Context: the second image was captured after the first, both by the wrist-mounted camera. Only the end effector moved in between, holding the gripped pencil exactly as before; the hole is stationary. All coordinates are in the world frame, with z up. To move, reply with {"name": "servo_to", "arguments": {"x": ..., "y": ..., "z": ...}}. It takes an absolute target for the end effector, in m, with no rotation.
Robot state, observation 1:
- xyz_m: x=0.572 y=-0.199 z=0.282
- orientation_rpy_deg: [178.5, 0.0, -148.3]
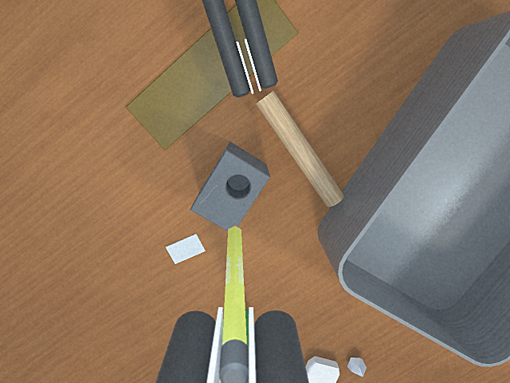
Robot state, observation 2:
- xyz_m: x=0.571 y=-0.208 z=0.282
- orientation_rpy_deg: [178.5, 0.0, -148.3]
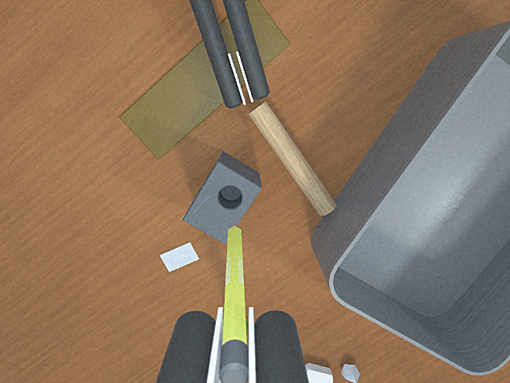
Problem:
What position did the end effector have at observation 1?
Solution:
x=0.572 y=-0.199 z=0.282

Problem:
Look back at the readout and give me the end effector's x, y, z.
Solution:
x=0.571 y=-0.208 z=0.282

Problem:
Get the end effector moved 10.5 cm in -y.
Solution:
{"name": "servo_to", "arguments": {"x": 0.571, "y": -0.313, "z": 0.282}}

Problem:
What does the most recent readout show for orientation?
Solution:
[178.5, 0.0, -148.3]
